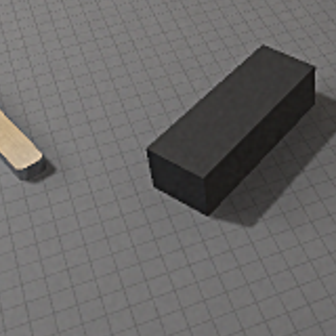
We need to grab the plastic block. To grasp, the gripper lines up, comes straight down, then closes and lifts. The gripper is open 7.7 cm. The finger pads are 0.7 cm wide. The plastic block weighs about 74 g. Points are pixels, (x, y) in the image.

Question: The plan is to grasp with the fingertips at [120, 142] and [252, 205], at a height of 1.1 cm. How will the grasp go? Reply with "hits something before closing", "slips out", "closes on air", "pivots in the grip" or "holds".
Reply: holds
